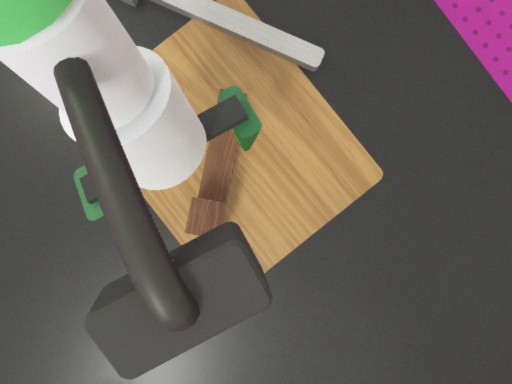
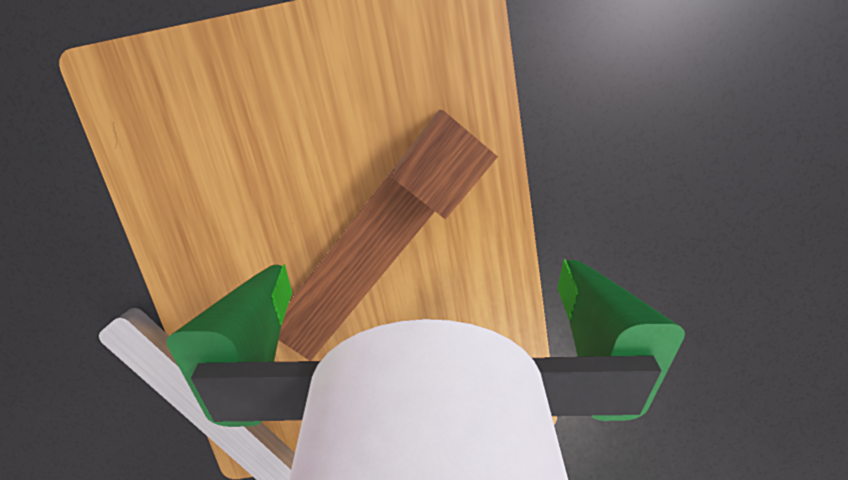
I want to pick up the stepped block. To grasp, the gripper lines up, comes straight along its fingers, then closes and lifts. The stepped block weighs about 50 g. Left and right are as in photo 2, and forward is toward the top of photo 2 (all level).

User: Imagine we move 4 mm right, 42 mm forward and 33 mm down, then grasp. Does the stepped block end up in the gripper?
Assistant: Yes

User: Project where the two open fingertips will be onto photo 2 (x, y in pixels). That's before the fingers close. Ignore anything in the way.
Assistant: (313, 155) and (556, 151)

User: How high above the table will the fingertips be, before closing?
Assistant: 36 mm
